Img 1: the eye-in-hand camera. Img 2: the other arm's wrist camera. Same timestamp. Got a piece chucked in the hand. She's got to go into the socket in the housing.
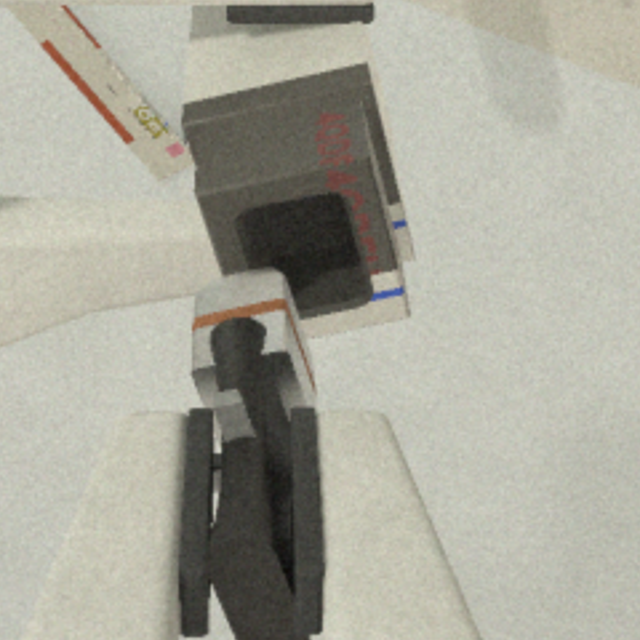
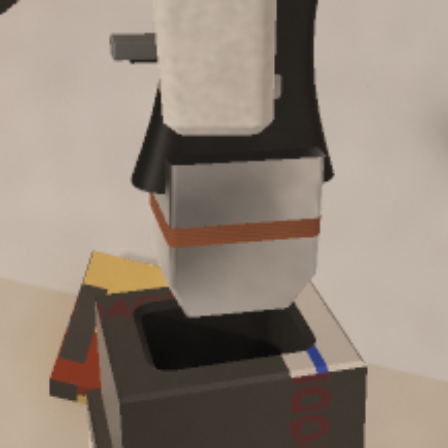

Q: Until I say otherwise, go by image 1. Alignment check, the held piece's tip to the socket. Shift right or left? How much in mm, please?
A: Right, 5.4 mm
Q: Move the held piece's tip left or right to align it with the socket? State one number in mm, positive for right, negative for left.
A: 5.4
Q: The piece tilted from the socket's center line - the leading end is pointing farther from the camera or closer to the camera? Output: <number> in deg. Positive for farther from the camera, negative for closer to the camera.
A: -3
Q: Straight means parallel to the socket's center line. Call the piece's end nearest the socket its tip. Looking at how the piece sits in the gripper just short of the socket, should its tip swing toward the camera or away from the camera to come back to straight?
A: Its tip should swing 3° away from the camera.
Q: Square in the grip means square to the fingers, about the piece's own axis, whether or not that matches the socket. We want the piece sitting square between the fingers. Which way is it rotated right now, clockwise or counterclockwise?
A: Right now it's rotated counterclockwise, by 15°.
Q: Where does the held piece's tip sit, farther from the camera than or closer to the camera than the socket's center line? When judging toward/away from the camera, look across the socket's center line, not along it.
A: Farther
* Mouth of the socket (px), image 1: [305, 258]
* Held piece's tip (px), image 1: [254, 305]
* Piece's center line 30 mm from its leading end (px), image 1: [259, 560]
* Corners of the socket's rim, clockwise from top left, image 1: [238, 216], [341, 193], [370, 300], [272, 321]
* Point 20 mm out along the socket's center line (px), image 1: [314, 393]
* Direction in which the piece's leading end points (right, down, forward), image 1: [-0.04, -0.48, 0.87]
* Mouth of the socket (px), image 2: [222, 325]
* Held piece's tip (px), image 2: [229, 293]
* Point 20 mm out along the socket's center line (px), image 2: [218, 120]
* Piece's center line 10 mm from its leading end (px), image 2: [233, 184]
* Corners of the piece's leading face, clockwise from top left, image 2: [171, 280], [268, 272], [290, 307], [186, 317]
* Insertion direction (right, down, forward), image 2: [0.01, 0.93, 0.37]
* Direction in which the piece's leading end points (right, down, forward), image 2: [-0.04, 0.93, 0.36]
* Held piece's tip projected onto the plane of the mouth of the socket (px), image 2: [230, 358]
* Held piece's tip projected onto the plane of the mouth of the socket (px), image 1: [254, 266]
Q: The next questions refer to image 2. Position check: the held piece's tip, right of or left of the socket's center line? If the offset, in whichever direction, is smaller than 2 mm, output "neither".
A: neither
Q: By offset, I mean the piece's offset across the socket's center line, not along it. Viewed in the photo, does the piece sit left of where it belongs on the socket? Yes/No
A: No
